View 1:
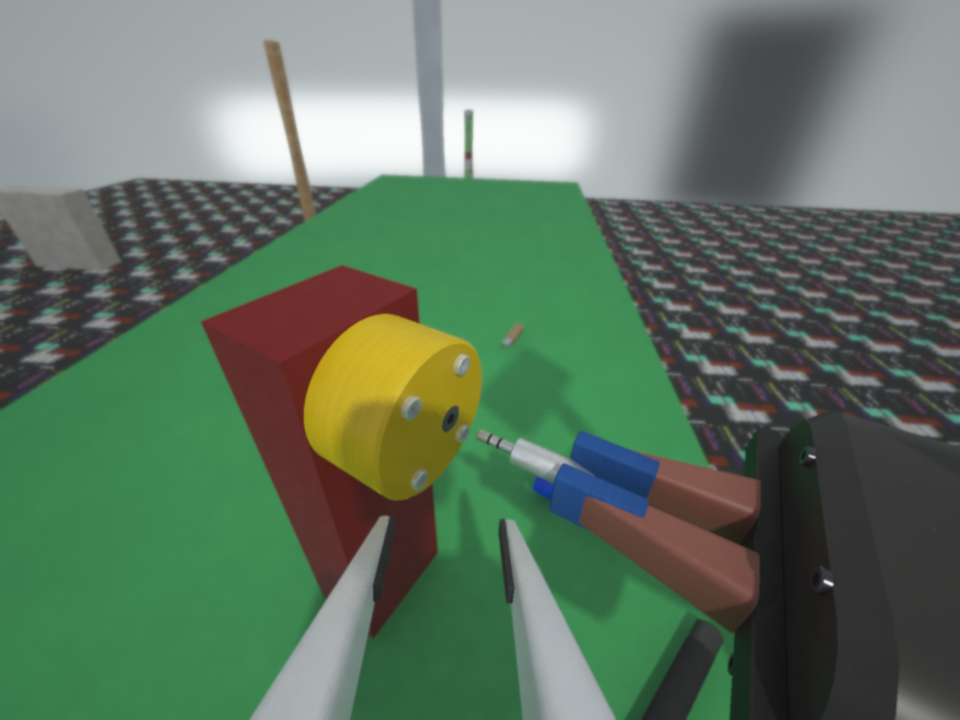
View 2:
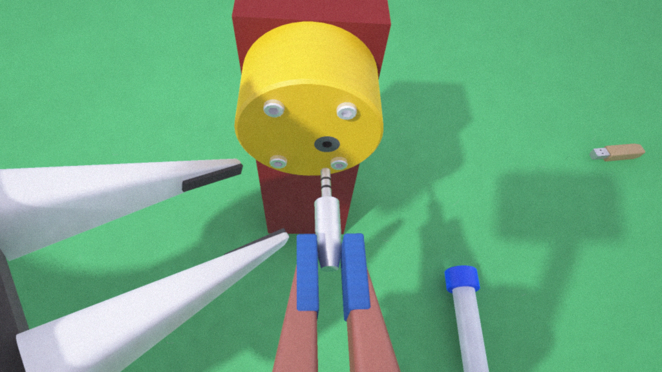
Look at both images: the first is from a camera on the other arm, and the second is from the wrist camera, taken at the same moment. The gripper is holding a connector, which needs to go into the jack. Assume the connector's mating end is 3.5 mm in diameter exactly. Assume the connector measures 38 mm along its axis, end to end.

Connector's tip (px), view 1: (478, 434)
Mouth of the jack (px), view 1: (450, 418)
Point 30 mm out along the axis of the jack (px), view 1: (529, 456)
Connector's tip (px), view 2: (325, 169)
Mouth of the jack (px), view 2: (327, 144)
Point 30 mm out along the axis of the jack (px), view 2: (327, 213)
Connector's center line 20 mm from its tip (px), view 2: (327, 217)
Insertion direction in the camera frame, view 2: [-0.01, -0.85, 0.52]
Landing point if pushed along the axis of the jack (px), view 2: (325, 144)
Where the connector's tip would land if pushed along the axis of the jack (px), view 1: (449, 420)
